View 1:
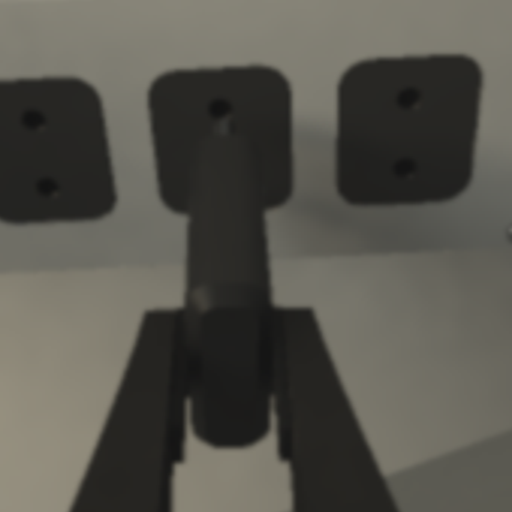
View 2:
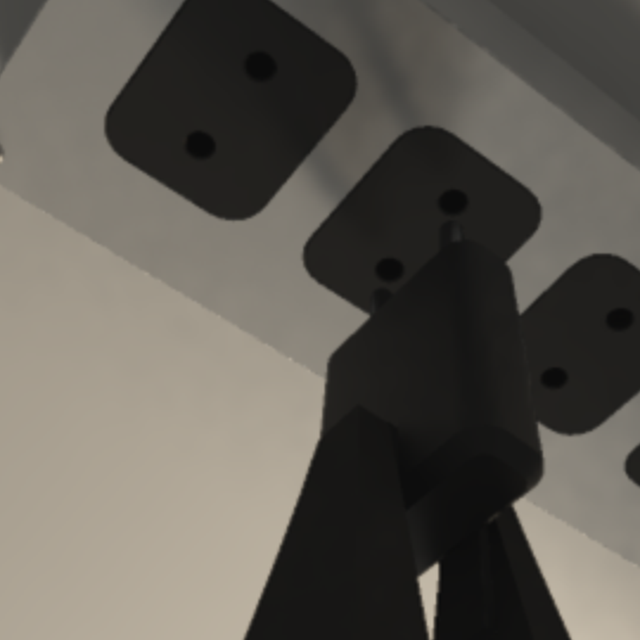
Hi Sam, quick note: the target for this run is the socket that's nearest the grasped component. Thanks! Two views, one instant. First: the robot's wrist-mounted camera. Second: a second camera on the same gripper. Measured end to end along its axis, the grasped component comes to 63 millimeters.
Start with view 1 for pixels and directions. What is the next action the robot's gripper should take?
Turn the grasped component 2 degrees counterclockwise, as seen from its tail end. Move the grasped component 0.9 mm away from the camera. Then slide it straight in.
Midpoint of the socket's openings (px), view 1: [222, 144]
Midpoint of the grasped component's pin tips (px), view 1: [225, 161]
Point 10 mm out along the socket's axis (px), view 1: [223, 168]
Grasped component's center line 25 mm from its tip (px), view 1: [226, 231]
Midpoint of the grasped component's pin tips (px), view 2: [416, 263]
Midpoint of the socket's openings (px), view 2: [420, 237]
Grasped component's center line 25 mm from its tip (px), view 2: [417, 349]
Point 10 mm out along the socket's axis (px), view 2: [421, 266]
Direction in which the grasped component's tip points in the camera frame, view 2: [0.00, -0.51, 0.86]
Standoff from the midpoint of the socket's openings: 8.4 mm
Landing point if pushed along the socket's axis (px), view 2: [415, 238]
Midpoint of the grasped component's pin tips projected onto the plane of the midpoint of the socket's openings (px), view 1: [224, 141]
